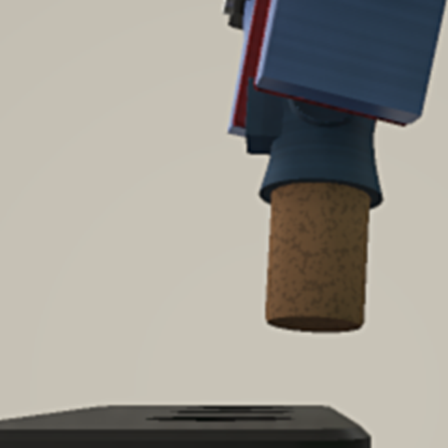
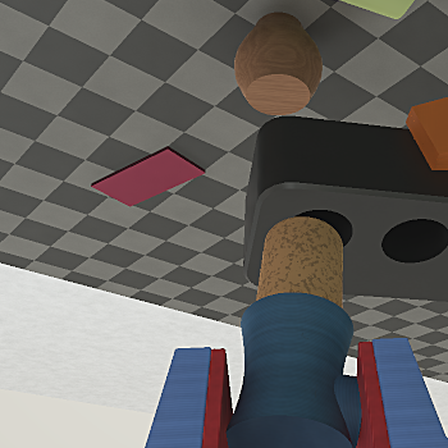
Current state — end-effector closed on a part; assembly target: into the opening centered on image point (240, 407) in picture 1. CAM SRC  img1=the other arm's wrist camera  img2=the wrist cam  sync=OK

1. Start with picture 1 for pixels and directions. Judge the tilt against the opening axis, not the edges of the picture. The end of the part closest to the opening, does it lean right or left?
It leans left.
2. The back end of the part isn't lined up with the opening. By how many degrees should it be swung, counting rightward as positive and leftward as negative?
-3°
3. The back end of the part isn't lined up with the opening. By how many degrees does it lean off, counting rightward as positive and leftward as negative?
+3°
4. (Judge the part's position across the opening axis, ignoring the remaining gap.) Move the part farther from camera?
No
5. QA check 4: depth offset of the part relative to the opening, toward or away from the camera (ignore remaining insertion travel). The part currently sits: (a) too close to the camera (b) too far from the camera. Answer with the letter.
b
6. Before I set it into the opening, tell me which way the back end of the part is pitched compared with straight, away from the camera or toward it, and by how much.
Away from the camera by 7°
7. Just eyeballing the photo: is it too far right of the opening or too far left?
It's too far right.
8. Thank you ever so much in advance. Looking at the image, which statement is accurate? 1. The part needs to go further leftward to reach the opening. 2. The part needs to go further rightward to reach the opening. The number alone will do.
1
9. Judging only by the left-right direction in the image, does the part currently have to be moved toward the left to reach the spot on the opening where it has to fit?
Yes
